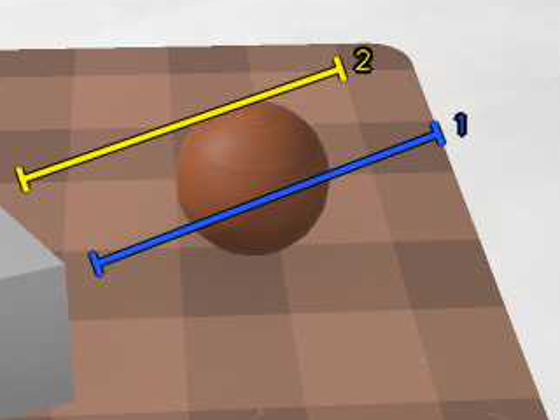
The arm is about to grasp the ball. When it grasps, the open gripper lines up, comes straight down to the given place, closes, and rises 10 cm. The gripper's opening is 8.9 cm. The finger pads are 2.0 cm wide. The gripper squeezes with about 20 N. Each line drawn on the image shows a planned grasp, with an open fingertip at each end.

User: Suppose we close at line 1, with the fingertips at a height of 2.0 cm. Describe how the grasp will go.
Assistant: It's held firmly, and lifts cleanly.
